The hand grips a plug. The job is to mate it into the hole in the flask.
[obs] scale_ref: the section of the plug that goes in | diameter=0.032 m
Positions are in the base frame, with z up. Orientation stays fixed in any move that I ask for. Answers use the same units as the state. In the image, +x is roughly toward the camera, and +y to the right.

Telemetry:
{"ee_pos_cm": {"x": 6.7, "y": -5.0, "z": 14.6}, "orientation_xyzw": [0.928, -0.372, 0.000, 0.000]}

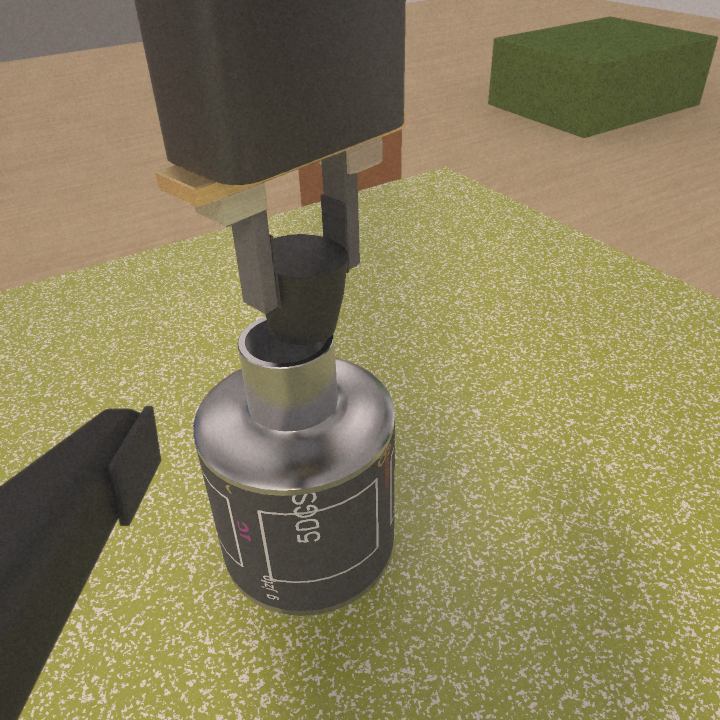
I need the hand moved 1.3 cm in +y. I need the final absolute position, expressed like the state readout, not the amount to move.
{"x": 6.7, "y": -3.7, "z": 14.6}

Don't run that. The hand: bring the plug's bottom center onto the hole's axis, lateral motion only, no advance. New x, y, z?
{"x": 7.1, "y": -5.6, "z": 14.6}
